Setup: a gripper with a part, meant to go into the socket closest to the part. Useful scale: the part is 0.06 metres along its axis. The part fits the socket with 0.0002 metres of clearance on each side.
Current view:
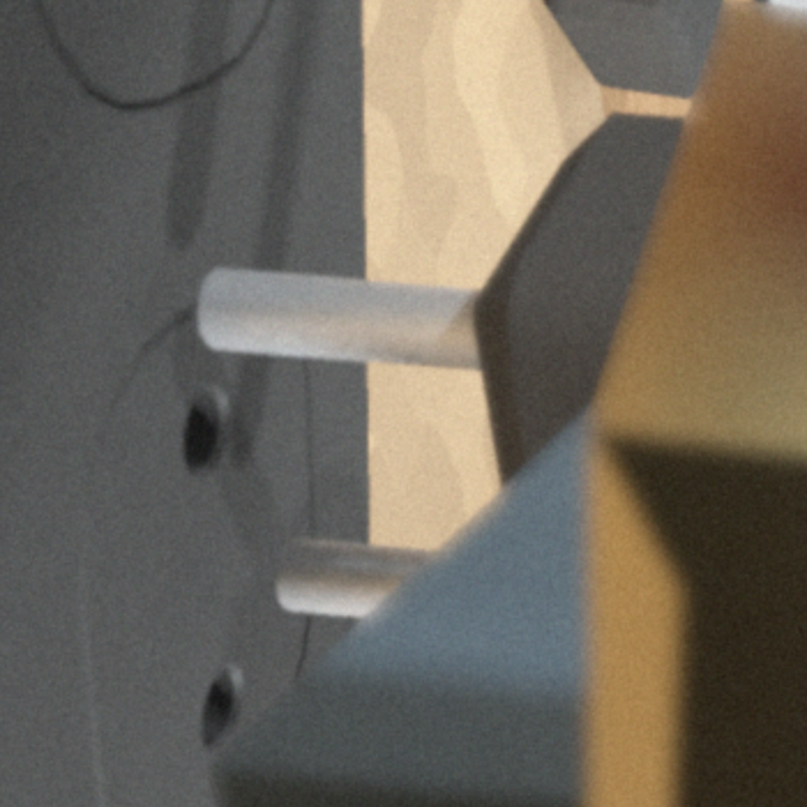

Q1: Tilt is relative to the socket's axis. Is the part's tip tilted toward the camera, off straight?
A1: No.
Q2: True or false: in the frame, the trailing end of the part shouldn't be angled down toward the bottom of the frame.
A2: False
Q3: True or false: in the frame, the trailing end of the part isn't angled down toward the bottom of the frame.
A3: True
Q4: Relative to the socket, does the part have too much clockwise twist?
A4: No.
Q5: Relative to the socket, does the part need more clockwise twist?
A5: Yes.
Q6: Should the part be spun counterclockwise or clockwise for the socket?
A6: Clockwise
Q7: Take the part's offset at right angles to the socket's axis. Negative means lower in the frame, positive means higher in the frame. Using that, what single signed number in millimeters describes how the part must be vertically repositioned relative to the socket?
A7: -7.6 mm
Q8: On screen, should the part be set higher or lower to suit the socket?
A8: lower
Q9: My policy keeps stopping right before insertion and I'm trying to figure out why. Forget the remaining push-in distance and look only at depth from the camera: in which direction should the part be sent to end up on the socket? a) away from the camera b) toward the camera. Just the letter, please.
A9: a
